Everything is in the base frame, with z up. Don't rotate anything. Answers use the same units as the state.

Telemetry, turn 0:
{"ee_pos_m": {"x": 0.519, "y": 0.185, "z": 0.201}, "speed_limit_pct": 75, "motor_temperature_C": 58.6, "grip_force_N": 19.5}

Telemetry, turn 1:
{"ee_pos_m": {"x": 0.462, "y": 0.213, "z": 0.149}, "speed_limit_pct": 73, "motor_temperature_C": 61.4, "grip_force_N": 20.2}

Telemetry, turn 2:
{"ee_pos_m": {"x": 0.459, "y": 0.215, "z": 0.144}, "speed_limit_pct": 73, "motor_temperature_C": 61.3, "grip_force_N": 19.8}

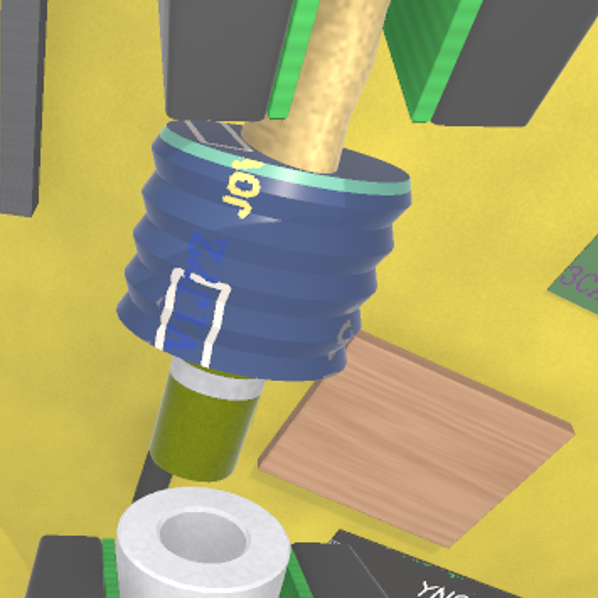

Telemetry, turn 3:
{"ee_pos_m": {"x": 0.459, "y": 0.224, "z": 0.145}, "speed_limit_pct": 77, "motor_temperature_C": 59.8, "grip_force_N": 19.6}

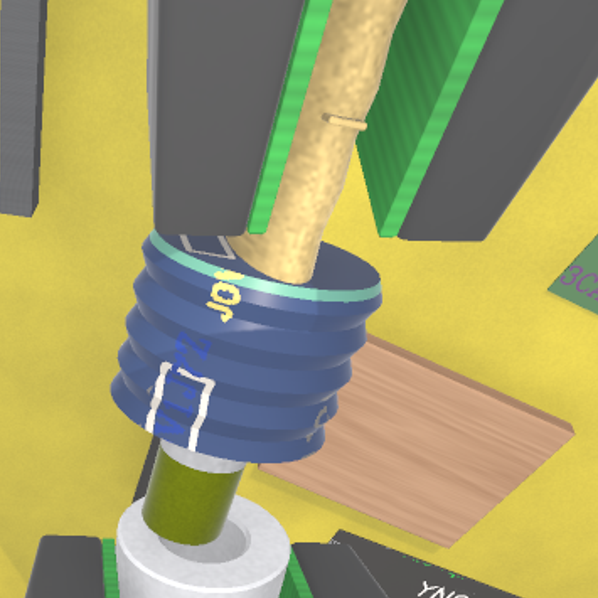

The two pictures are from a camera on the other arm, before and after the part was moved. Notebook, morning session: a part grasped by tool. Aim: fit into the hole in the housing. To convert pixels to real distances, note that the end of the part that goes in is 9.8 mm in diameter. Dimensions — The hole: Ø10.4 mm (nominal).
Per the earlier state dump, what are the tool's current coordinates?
{"x": 0.459, "y": 0.224, "z": 0.145}

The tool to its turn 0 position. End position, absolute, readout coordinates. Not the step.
{"x": 0.519, "y": 0.185, "z": 0.201}

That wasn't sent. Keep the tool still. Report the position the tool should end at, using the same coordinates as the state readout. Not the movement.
{"x": 0.459, "y": 0.224, "z": 0.145}
